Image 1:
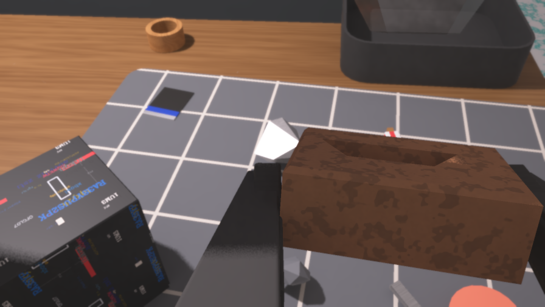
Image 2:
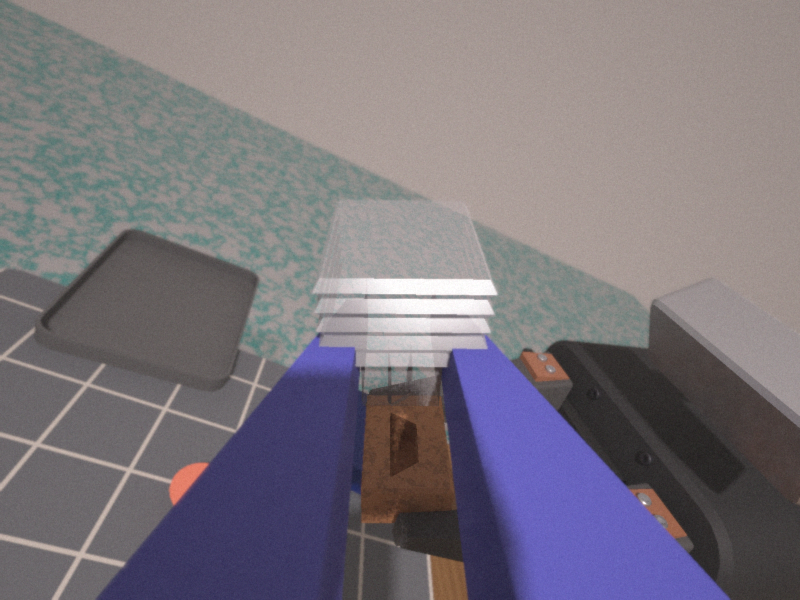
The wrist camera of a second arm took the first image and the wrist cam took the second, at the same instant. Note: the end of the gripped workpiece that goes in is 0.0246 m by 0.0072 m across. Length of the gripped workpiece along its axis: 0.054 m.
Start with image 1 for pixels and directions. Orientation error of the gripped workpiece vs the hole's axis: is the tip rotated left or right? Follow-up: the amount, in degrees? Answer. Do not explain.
3 deg right
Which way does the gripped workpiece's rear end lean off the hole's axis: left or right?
left
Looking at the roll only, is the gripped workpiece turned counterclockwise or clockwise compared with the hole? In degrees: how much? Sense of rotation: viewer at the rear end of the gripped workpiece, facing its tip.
0 deg
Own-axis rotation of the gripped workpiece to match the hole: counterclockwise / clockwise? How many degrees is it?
0 deg
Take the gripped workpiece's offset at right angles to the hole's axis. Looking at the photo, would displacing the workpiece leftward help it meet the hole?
Yes
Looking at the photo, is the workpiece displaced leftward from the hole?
No
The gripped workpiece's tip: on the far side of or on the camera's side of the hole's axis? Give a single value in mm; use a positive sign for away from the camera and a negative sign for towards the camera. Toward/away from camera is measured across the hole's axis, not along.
2.4
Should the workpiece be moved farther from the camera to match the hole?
No
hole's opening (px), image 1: [388, 153]
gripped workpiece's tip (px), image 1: [415, 32]
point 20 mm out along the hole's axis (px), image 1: [404, 54]
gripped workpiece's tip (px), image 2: [399, 386]
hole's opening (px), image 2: [403, 442]
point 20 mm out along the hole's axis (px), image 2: [405, 399]
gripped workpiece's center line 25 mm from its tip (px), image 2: [400, 324]
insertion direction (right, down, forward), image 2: [-0.02, 0.86, 0.51]
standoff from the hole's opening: 23.9 mm
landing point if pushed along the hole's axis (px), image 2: [397, 438]
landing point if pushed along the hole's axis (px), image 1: [396, 151]
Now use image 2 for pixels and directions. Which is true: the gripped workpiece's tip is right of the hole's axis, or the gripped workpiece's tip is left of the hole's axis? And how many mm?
2.3 mm left
